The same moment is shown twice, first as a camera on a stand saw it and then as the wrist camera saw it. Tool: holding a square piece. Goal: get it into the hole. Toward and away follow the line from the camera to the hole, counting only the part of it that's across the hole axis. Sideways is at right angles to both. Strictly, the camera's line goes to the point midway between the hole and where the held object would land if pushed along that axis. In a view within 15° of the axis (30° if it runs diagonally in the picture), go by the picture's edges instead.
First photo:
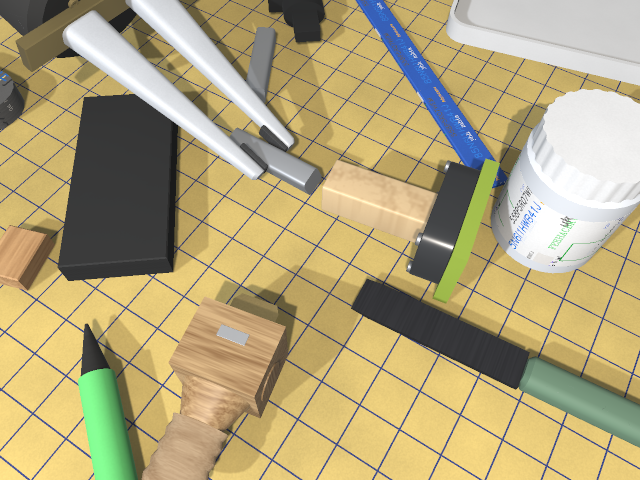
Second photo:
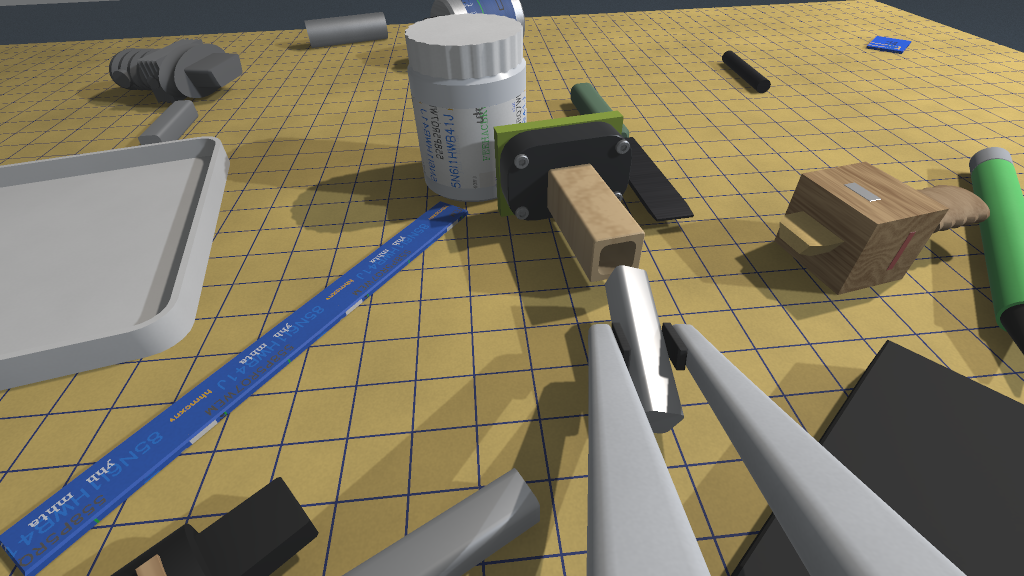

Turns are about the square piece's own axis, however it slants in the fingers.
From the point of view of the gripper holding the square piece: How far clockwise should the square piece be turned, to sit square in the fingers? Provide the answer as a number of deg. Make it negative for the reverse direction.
-18
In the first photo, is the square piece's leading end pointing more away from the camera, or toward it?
Toward
